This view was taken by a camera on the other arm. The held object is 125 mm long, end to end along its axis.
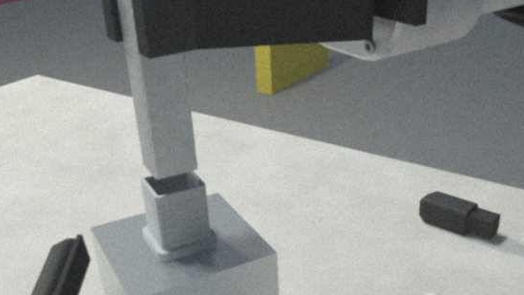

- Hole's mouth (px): [172, 181]
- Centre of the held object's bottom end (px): [170, 166]
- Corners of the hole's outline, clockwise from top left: [143, 177], [185, 167], [202, 184], [158, 196]
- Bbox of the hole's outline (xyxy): [143, 167, 202, 196]
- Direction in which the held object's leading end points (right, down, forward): [0.02, 0.88, 0.47]
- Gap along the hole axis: 5.9 mm
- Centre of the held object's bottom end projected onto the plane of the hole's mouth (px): [172, 181]
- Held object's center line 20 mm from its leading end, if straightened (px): [163, 111]
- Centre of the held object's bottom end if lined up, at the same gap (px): [170, 166]
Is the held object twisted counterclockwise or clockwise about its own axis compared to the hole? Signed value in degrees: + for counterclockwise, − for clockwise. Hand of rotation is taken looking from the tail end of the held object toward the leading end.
0.0
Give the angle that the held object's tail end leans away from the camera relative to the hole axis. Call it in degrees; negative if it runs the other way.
-0.1
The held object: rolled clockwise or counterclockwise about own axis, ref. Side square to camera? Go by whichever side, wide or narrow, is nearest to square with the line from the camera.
Counterclockwise
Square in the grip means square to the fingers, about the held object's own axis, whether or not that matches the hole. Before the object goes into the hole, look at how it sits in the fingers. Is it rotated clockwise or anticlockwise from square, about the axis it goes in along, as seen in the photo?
It's rotated clockwise from square.
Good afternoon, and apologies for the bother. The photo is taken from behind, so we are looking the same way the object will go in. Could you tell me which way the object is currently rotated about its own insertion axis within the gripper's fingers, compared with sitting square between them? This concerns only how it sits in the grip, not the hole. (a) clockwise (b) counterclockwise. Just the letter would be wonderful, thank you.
a
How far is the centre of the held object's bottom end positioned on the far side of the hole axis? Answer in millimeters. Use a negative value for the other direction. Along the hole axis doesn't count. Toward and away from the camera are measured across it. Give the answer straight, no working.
-0.1
